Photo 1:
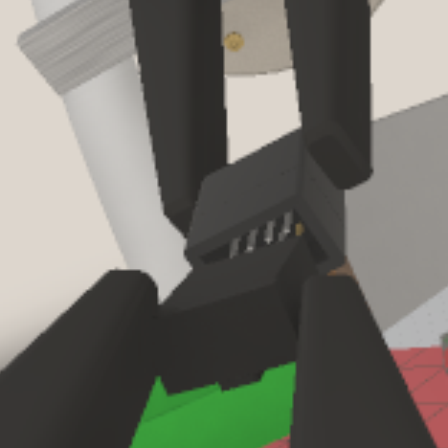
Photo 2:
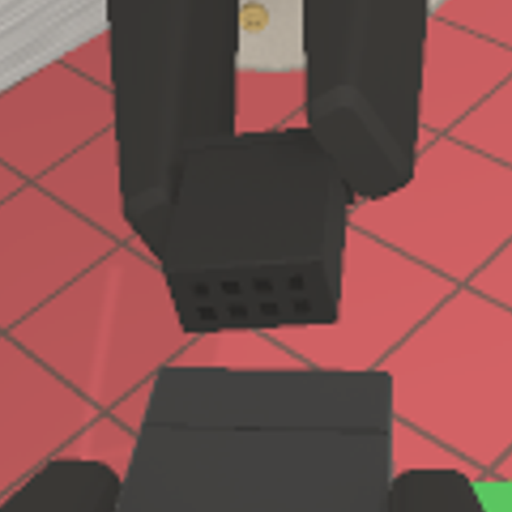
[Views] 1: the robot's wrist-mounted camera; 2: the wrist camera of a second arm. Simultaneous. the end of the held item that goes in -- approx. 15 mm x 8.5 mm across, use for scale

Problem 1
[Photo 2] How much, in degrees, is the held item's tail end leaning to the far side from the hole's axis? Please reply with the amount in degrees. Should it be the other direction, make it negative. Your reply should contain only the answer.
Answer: -15
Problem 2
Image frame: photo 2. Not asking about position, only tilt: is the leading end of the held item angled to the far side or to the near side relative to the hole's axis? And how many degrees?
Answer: 15 degrees to the far side
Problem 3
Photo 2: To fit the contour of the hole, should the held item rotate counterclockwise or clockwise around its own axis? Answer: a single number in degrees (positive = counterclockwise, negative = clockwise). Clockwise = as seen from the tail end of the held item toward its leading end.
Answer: +8
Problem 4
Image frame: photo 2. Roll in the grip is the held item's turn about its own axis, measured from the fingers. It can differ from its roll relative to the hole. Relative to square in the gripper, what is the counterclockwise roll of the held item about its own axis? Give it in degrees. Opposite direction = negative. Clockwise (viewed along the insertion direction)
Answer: +21
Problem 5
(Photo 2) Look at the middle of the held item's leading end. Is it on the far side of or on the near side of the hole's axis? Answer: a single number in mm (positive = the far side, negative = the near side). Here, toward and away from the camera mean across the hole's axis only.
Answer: -3.9
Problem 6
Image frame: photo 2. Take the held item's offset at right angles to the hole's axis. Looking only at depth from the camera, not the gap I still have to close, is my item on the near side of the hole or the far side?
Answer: It's on the near side.
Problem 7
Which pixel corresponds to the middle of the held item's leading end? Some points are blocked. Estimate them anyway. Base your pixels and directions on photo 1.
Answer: (260, 281)
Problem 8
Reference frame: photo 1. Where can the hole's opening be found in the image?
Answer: (264, 258)
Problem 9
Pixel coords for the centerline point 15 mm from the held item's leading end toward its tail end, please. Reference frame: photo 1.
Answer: (230, 325)
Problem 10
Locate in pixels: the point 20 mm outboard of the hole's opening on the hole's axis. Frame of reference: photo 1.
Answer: (254, 339)
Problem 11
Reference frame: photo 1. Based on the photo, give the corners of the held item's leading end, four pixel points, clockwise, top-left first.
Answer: (193, 268), (303, 233), (328, 294), (219, 327)
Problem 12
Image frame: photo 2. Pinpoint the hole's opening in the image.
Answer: (276, 434)
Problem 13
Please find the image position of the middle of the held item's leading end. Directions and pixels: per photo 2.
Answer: (250, 298)
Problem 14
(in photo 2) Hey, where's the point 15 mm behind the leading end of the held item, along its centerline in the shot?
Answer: (266, 197)
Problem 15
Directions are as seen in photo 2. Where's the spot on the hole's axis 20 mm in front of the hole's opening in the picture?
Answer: (294, 322)
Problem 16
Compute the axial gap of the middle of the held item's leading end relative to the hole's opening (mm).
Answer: 15.8
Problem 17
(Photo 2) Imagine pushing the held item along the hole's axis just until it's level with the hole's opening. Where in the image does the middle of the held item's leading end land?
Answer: (230, 386)
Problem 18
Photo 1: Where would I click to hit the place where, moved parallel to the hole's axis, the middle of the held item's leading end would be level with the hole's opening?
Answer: (268, 221)
